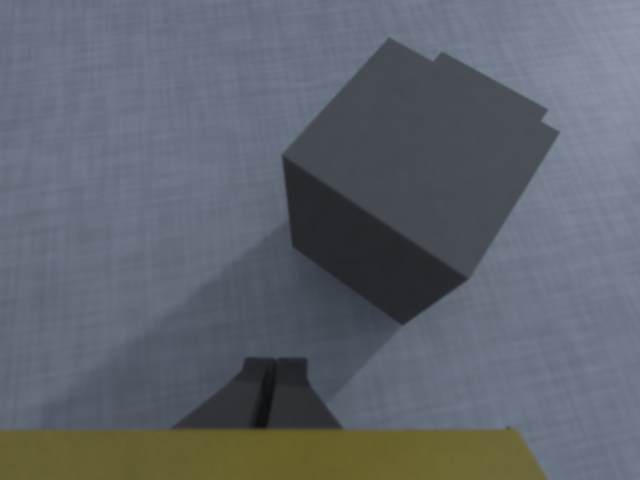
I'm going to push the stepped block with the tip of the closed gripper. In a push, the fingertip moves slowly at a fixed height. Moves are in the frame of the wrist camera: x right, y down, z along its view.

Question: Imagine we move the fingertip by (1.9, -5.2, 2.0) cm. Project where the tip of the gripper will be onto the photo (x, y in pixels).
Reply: (336, 201)

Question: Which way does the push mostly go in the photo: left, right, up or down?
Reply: up

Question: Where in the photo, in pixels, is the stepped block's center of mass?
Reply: (412, 184)

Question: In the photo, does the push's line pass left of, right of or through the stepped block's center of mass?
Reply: Left of it

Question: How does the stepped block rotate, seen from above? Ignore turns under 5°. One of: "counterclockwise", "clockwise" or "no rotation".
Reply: clockwise

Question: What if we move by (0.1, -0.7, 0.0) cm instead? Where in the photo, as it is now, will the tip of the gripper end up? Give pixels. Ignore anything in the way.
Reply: (278, 342)

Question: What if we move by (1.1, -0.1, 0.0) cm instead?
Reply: (312, 364)

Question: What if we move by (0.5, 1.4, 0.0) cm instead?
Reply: (294, 413)
